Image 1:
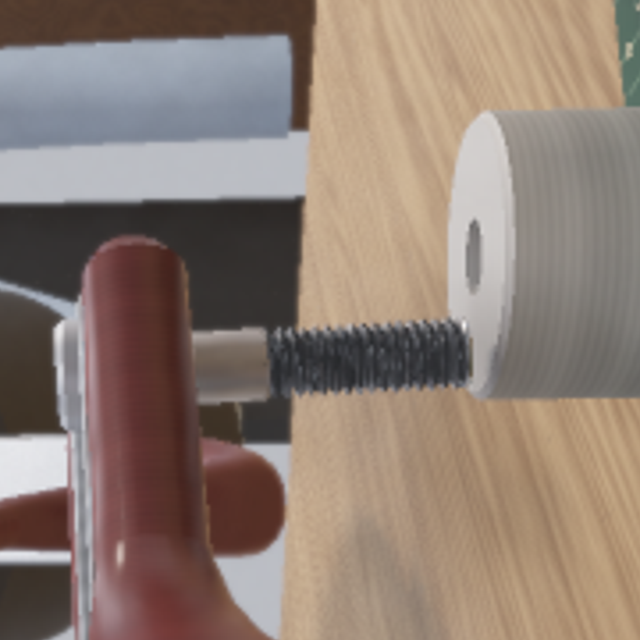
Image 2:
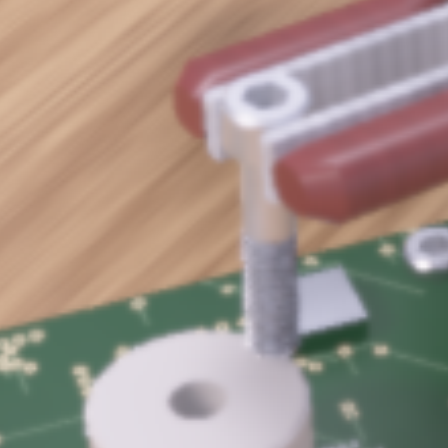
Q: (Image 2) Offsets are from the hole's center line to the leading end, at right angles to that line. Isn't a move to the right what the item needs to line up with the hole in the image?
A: No

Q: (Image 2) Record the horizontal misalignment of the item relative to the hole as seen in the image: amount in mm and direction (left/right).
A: 6 mm right

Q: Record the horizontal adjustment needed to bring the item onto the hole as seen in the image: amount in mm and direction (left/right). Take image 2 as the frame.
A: 6 mm left

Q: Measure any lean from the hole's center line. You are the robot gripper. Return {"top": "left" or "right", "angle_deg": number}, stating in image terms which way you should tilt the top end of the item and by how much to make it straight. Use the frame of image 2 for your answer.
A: {"top": "left", "angle_deg": 2.6}

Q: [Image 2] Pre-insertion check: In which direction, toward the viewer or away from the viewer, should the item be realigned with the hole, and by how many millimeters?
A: Toward the viewer, 4 mm

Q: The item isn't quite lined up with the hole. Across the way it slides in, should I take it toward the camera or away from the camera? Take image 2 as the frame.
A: toward

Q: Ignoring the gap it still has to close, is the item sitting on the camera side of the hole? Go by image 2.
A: No
